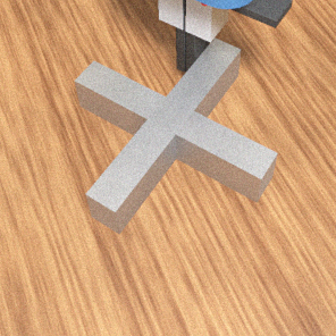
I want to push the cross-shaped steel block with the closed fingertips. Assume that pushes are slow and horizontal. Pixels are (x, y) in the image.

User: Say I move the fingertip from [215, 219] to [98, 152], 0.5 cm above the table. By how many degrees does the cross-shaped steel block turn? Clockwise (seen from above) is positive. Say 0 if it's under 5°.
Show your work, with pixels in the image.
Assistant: In the image, it goes mostly left.
The center of mass is at [171, 128]. Projected to the push's height, it's at [171, 135].
The push's line passes below the center of mass.
Pushing left, below the center of mass, turns it clockwise.
Answer: 36
